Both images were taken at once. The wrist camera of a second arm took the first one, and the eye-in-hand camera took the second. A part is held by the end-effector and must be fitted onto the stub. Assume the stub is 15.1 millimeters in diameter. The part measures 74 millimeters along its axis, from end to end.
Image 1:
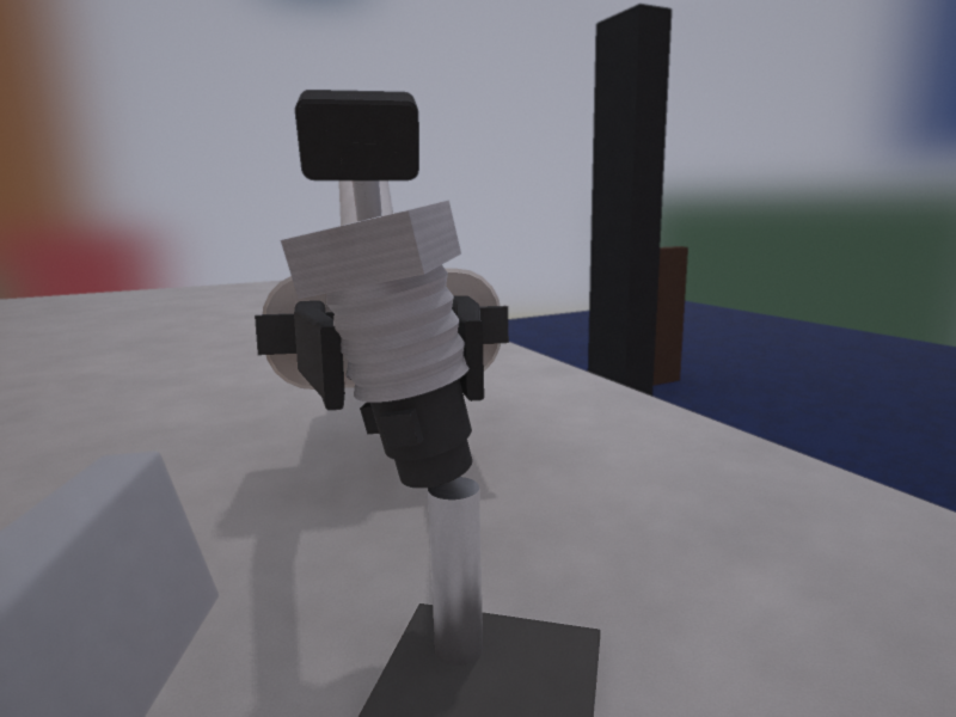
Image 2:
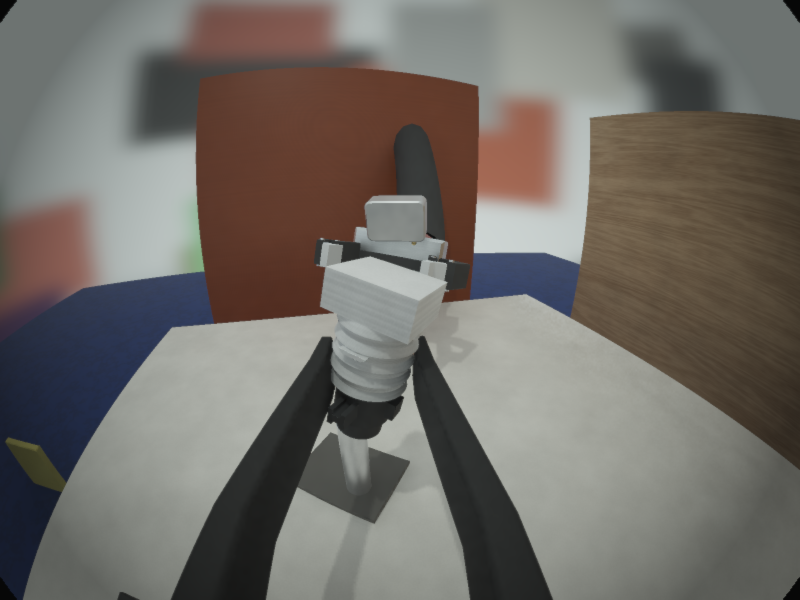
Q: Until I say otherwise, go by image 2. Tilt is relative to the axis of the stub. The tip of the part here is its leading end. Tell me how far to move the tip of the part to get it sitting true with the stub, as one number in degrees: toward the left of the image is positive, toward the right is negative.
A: -11°

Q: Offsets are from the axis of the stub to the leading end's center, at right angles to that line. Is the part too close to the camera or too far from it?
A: Too close

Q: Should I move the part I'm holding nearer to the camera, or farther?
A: I should move it farther.

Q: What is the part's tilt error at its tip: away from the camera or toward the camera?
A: The tip is off by 3° away from the camera.

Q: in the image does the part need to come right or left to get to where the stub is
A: left

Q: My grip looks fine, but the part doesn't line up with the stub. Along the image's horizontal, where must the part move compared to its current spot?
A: To the left of it.

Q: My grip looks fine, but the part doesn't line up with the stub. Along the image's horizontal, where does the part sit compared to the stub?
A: To the right of it.
